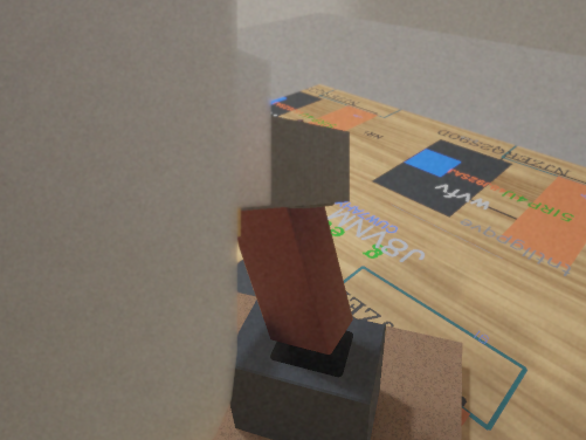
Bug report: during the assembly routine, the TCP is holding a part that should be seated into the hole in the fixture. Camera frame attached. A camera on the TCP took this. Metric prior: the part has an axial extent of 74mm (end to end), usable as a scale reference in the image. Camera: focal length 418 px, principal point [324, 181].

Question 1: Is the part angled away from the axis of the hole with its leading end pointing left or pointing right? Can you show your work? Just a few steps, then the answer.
Leading end at [311, 328]
30 mm back along its center line: [290, 257]
If it were straight, that would be at [309, 266]
The difference has a component of 18.3 px left
At about 3.07 px/mm, that's 18.3 / 3.07 = 6.0 mm
Its upper end leans asin(6.0 / 30) = 12° that way, so its leading end points right
So: right
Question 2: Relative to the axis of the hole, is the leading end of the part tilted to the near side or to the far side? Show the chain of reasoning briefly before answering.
If it were straight, the part would be seen about 39° from end-on
It's seen about 51° from end-on
Its upper end leans 51 - 39 = 12° to the far side, so its leading end points to the near side
So: near side
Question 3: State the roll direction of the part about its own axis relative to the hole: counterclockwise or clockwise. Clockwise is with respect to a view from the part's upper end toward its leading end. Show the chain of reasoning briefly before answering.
Across its leading end, its midline runs from [283, 322] to [342, 335]
Matched to the hole, that would run from [279, 327] to [345, 330]
So it's rolled about 12° clockwise
So: clockwise
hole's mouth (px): [312, 345]
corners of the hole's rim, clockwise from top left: [287, 317], [354, 332], [341, 378], [268, 359]
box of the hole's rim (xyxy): [268, 317, 354, 378]
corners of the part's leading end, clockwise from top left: [296, 306], [354, 318], [330, 355], [269, 339]
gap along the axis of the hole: 9.8 mm
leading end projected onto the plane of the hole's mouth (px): [312, 346]
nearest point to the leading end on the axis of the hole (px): [312, 327]
